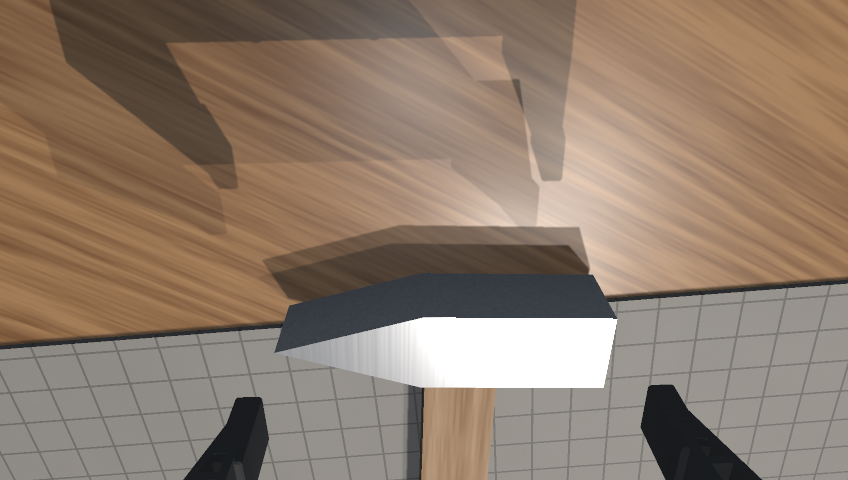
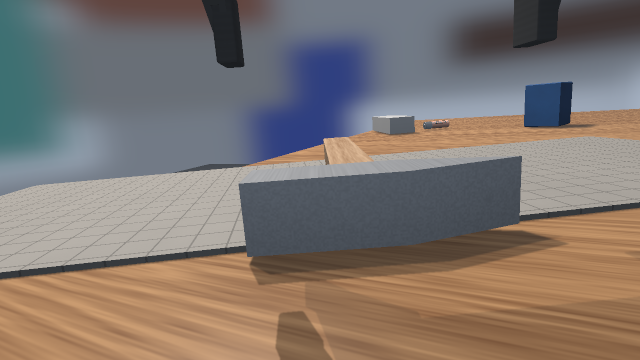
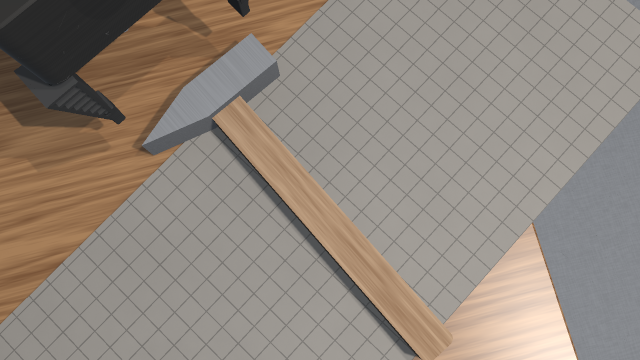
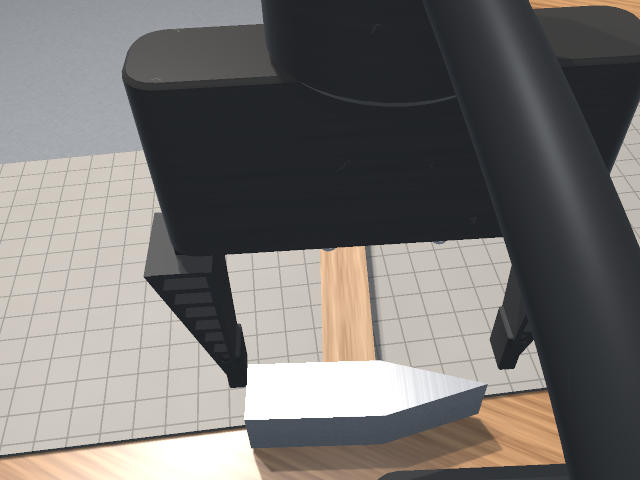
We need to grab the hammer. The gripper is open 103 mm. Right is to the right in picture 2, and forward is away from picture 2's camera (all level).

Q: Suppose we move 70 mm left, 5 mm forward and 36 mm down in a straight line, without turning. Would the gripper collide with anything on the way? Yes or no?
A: No
